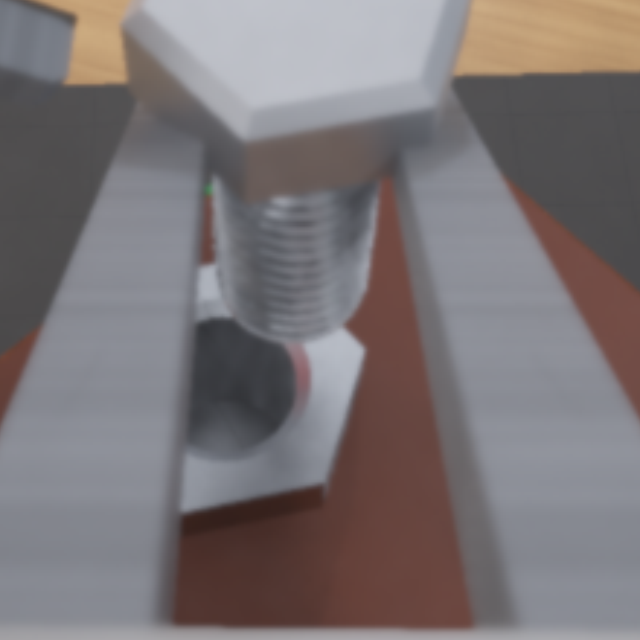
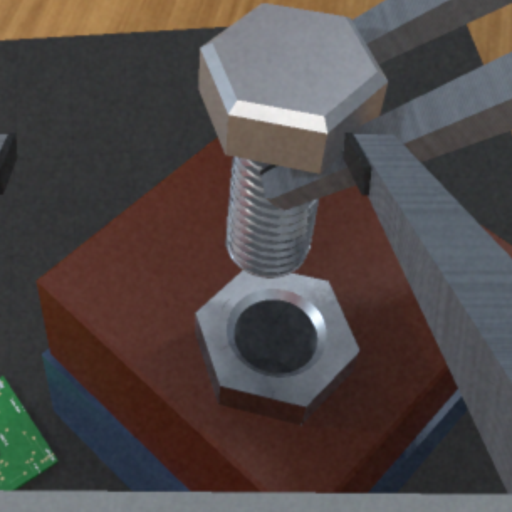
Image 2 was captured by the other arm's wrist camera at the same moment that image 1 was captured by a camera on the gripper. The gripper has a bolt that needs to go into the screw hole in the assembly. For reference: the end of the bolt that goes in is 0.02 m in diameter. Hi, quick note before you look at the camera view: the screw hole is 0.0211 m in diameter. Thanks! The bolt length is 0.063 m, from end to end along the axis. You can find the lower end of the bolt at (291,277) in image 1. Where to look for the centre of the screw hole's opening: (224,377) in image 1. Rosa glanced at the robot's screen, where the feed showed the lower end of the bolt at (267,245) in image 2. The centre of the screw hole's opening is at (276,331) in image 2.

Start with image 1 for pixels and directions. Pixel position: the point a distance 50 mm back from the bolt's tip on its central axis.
(299,55)

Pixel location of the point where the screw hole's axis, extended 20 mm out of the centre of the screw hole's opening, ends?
(221,316)

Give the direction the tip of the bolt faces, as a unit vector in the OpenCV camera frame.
[0.02, 0.56, 0.83]

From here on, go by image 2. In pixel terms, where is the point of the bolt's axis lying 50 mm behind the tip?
(287,102)

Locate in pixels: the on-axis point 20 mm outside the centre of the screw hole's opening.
(283,289)

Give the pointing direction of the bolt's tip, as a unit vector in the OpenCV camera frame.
[0.02, 0.65, 0.76]

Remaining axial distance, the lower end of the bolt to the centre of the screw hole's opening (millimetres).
25.0 mm

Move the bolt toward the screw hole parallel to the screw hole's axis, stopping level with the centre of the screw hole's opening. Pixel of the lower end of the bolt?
(259,300)

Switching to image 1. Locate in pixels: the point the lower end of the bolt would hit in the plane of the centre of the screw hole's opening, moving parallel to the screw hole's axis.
(288,356)

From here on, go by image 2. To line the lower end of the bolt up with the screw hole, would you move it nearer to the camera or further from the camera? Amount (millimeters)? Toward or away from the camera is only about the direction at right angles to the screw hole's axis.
Nearer, 8.2 mm

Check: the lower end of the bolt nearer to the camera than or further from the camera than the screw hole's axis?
Further

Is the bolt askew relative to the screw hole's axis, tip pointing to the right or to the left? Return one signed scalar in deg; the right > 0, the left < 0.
0

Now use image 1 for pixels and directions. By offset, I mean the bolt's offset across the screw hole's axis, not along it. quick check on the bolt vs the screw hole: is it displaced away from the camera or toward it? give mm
away from the camera, 3.1 mm

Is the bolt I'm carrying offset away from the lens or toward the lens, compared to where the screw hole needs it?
It's offset away from the lens.
